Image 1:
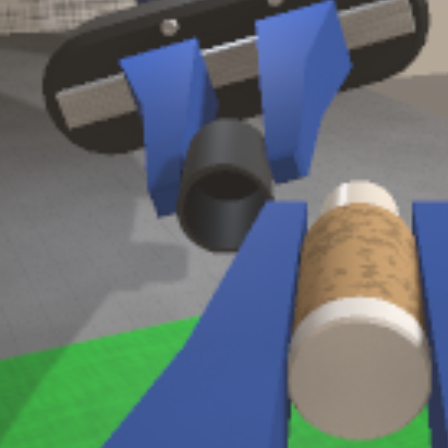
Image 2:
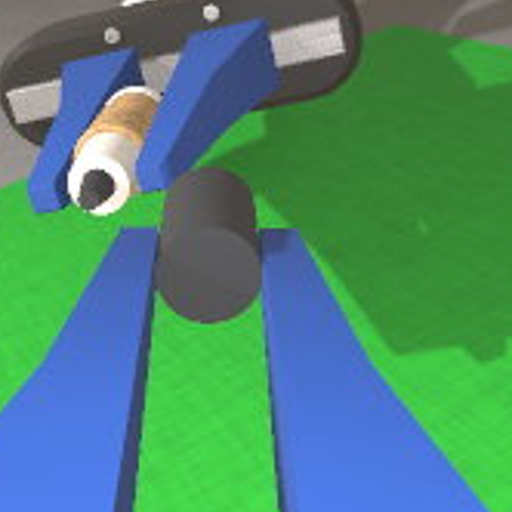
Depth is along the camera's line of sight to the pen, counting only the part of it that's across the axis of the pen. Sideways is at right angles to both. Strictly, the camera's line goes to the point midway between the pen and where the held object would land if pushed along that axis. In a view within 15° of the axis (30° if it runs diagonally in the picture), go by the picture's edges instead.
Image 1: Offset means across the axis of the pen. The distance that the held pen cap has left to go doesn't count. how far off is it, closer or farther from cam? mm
farther, 9.5 mm
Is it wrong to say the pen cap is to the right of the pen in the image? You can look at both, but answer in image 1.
Yes
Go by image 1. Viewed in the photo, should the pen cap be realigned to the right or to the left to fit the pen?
Right
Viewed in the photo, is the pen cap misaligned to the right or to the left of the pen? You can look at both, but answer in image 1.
Left
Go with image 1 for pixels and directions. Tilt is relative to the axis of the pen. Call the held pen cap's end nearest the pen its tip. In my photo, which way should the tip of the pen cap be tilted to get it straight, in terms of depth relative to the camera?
Away from the camera
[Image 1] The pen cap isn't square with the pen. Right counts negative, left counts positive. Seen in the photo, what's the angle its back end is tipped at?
5°
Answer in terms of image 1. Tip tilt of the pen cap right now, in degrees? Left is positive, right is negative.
-5°
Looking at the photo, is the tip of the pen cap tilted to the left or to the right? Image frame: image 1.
To the right.
